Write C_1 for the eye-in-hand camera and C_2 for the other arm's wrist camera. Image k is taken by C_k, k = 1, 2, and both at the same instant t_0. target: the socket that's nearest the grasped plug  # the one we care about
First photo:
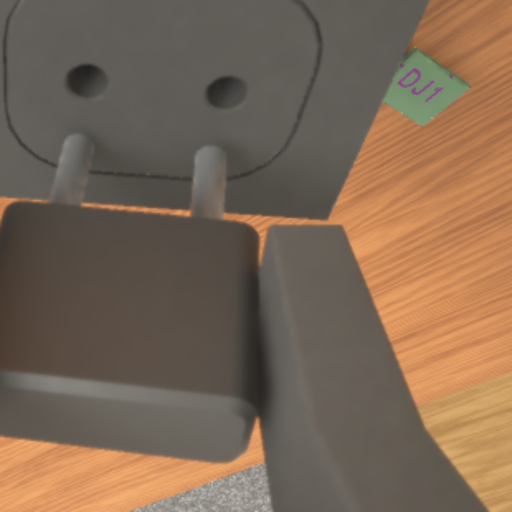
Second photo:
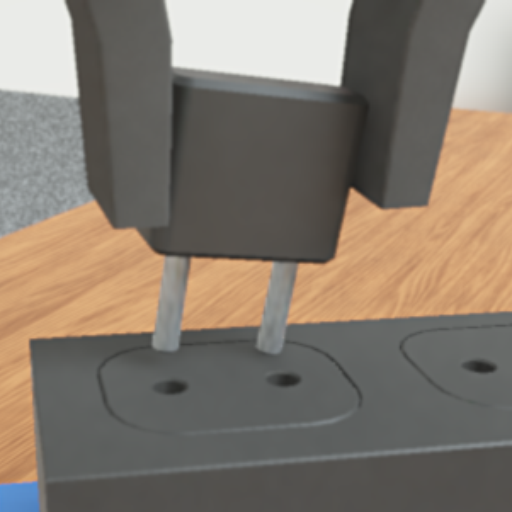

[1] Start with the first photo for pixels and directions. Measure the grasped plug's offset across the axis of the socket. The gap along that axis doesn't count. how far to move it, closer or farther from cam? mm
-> closer, 9.3 mm
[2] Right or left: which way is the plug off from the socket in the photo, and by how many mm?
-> Left, 2.1 mm
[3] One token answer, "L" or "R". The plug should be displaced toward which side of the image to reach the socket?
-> R
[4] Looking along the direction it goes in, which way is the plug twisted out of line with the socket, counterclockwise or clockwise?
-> It's twisted 5° counterclockwise out of line.
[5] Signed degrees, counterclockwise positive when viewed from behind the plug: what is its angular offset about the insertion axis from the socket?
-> +5
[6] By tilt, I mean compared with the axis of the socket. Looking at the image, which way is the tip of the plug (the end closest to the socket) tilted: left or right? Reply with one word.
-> right
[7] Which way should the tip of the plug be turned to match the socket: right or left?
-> Left
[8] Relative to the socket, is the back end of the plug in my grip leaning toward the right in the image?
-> No
